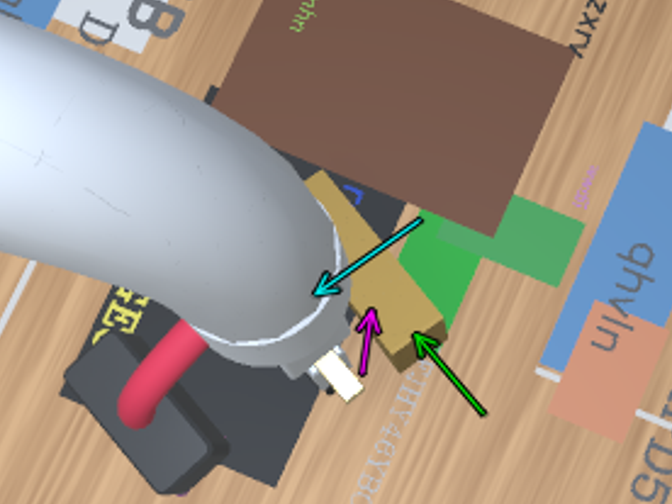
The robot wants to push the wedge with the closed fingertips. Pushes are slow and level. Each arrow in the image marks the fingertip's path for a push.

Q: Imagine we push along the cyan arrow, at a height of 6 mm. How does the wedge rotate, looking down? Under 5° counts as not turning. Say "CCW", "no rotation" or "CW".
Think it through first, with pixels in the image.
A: The push goes from (419, 220) to (316, 293).
In the image, it goes mostly left.
The center of mass is at (376, 288). Projected to the push's height, it's at (378, 293).
The push's line passes above the center of mass.
Pushing left, above the center of mass, turns it counterclockwise.
Answer: CCW
